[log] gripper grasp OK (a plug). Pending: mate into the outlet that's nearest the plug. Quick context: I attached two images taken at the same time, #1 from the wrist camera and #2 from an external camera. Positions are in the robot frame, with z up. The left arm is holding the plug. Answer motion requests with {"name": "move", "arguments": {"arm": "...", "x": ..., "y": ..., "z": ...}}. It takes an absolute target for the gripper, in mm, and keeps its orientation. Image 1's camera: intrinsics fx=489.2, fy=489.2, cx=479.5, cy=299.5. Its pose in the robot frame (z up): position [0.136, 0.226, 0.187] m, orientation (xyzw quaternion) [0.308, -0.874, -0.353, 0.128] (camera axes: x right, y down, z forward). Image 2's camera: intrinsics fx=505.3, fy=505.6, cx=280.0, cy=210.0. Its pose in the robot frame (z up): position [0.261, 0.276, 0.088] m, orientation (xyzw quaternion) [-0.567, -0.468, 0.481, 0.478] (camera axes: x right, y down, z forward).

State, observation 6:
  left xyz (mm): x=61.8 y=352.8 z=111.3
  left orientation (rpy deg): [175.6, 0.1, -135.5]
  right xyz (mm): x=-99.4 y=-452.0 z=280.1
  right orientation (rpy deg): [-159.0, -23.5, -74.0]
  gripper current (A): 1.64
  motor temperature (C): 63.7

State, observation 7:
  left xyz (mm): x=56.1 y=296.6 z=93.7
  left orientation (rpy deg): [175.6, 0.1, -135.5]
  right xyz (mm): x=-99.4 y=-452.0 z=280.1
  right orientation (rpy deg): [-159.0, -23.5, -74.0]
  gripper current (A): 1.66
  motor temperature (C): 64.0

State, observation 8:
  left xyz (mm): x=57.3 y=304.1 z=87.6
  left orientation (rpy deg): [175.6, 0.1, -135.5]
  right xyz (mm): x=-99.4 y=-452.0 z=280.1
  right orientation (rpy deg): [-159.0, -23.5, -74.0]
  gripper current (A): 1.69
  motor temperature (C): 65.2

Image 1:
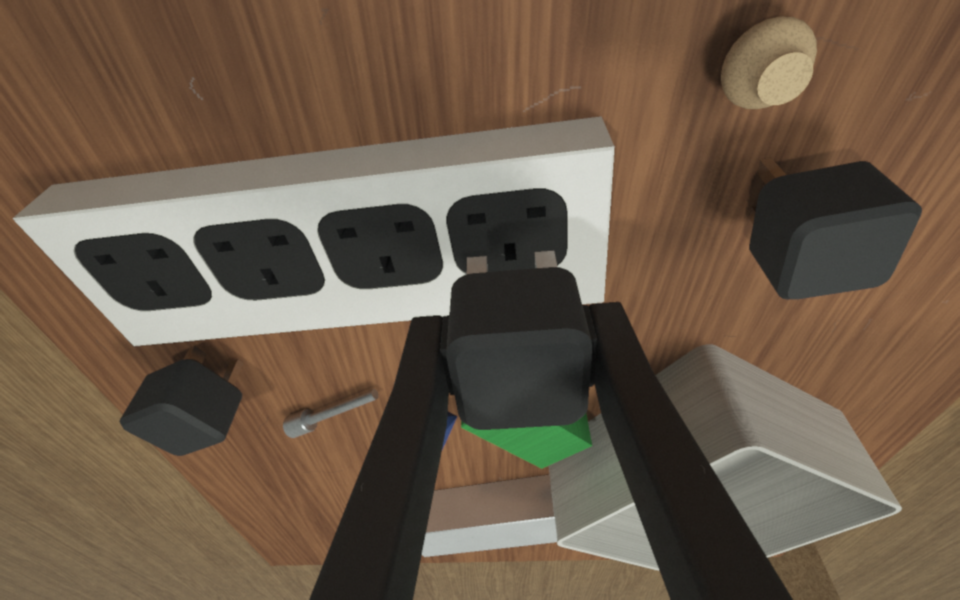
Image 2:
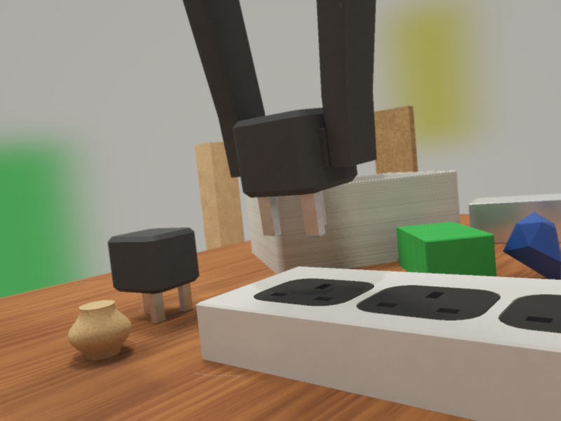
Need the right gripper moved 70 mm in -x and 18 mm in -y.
{"name": "move", "arguments": {"arm": "right", "x": -169.4, "y": -470.0, "z": 280.1}}
